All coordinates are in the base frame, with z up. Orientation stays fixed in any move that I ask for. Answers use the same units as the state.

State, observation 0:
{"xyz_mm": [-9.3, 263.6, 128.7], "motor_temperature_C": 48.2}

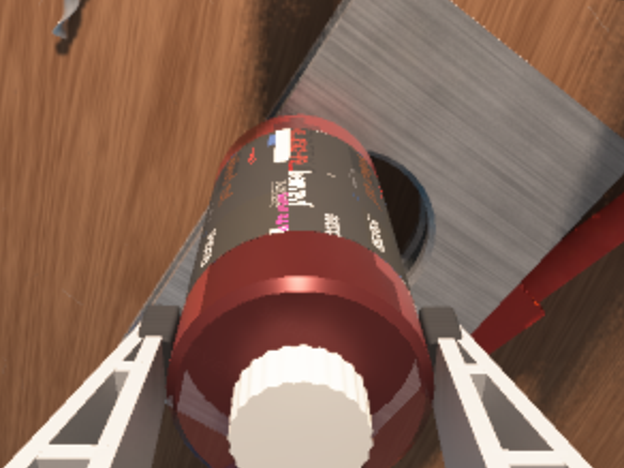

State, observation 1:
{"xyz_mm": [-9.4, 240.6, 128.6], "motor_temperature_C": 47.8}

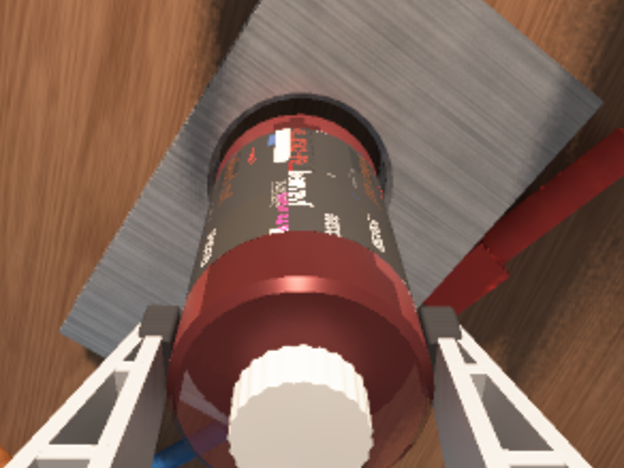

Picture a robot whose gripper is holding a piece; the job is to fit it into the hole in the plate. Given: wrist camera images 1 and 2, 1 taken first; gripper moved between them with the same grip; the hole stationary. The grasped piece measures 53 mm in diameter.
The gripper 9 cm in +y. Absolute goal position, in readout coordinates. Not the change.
[-9.4, 330.6, 128.6]
